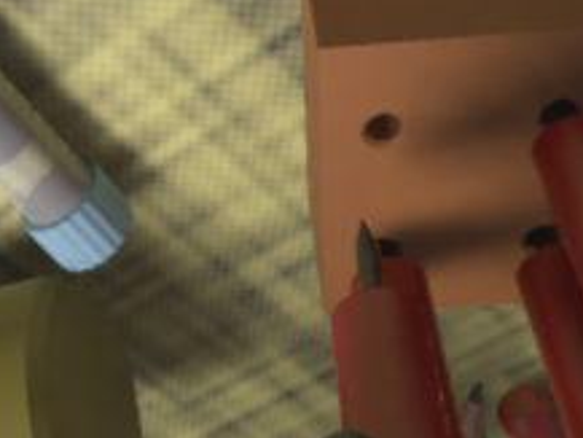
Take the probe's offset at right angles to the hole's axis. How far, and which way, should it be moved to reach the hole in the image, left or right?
5 mm right

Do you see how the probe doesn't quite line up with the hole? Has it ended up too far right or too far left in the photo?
It's ended up too far left.

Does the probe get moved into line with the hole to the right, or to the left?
right

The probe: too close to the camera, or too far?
Too far

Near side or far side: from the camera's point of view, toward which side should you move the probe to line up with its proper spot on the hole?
Near side

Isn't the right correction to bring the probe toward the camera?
Yes

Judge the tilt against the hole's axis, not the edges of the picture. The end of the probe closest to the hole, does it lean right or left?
It leans right.

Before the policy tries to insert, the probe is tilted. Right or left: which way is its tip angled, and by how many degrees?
Right, 1.5 degrees

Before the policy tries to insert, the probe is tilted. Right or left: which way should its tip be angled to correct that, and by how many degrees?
Left, 1.5 degrees
